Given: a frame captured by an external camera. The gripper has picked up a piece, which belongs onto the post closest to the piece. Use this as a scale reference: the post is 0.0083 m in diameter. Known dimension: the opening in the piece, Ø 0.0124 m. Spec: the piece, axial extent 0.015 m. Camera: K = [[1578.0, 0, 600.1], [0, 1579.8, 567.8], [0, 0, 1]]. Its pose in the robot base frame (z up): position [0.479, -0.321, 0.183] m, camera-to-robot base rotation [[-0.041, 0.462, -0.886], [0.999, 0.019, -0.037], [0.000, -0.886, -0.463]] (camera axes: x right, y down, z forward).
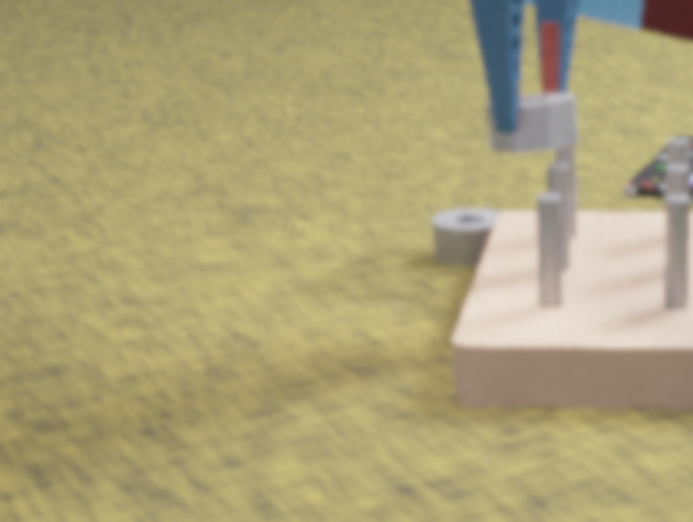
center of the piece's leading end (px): (534, 146)
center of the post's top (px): (557, 166)
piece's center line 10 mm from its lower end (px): (531, 115)
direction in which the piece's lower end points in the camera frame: [0.09, 0.92, 0.39]
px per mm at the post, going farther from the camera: 0.7
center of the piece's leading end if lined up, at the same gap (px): (557, 146)
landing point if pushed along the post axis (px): (534, 165)

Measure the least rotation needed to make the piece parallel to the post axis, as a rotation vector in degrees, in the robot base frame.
[-5, 4, 0]

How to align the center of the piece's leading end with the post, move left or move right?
right

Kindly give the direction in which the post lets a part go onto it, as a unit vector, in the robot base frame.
[0.00, 0.00, -1.00]

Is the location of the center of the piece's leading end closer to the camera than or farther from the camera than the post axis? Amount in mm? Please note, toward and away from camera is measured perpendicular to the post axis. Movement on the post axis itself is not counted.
Hard to tell from this view: probably between 14 mm closer and 6 mm farther. I'd look again from closer, or from another side.

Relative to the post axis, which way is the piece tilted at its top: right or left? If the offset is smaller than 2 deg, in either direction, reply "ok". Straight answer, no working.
left

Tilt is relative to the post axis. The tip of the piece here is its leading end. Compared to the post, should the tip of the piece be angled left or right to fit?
Left.

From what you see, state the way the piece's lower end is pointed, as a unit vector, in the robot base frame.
[0.07, 0.09, -0.99]

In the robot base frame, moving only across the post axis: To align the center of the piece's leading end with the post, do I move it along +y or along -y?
+y

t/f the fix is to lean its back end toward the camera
true
